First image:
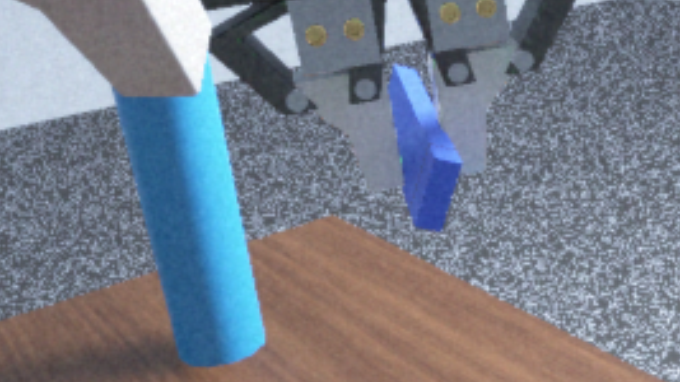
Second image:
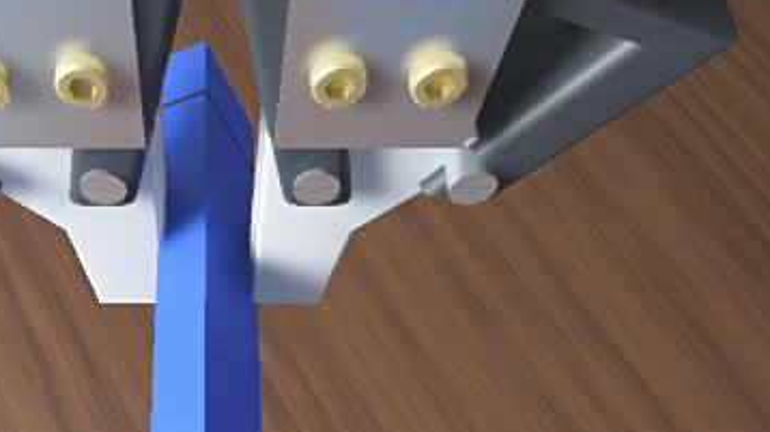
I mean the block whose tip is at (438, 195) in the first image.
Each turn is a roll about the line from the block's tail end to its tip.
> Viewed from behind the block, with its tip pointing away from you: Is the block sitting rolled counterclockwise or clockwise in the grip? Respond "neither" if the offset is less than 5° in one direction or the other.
Counterclockwise
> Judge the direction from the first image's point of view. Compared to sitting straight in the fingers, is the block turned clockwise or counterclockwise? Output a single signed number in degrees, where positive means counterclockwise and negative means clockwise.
-25
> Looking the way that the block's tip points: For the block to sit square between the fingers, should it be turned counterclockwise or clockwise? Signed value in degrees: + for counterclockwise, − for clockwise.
-25
